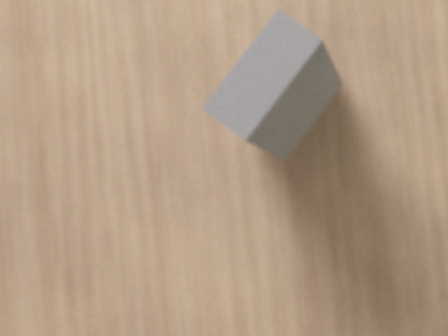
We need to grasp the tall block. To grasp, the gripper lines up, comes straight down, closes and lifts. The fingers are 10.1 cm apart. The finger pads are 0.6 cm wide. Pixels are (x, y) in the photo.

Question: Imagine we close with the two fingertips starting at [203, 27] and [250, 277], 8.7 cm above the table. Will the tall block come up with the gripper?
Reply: No
